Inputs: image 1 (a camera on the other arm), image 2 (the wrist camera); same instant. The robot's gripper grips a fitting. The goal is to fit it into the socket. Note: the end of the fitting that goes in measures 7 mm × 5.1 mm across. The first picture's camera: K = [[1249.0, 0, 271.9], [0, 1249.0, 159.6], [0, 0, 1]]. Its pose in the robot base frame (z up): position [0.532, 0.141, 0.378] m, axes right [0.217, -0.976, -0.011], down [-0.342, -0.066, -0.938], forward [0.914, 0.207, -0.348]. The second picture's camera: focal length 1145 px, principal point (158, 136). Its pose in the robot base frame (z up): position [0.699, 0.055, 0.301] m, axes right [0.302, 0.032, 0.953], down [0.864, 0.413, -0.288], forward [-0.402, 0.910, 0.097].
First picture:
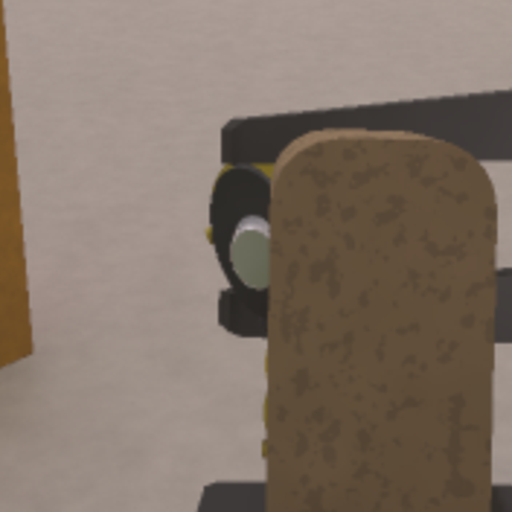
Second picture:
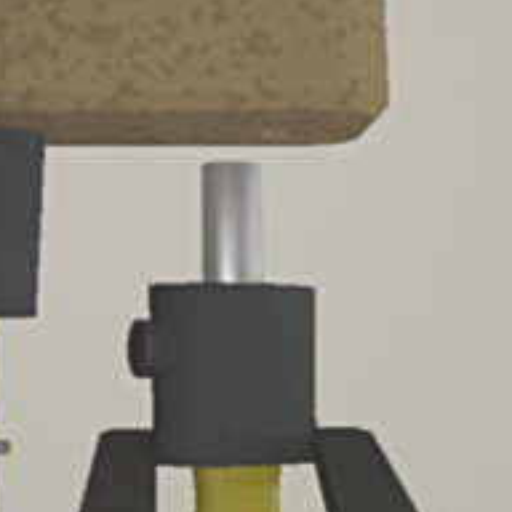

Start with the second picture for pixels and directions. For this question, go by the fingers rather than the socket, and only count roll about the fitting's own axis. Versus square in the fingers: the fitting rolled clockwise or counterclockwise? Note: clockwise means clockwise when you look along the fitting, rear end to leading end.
Clockwise

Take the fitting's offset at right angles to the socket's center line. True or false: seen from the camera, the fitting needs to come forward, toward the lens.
True

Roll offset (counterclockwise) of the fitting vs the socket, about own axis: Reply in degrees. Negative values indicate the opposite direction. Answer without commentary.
-19

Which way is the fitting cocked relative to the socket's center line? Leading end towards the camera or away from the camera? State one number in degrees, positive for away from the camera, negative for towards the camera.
0

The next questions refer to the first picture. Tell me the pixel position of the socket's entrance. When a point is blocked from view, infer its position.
(336, 201)

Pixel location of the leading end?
(255, 258)

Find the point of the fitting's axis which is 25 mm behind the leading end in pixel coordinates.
(257, 233)

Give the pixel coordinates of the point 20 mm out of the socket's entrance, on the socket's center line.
(328, 187)

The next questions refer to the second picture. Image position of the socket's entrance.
(301, 134)

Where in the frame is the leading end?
(231, 165)

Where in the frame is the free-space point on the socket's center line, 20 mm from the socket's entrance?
(307, 331)

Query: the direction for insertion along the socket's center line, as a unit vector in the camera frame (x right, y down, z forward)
[0.00, -0.98, 0.21]

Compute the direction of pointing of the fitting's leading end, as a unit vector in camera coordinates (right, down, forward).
[0.00, -0.98, 0.21]

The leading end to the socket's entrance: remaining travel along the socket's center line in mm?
1 mm

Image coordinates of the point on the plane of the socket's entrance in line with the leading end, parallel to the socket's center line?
(231, 151)

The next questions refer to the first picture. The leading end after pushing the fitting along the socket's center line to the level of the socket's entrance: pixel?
(254, 260)
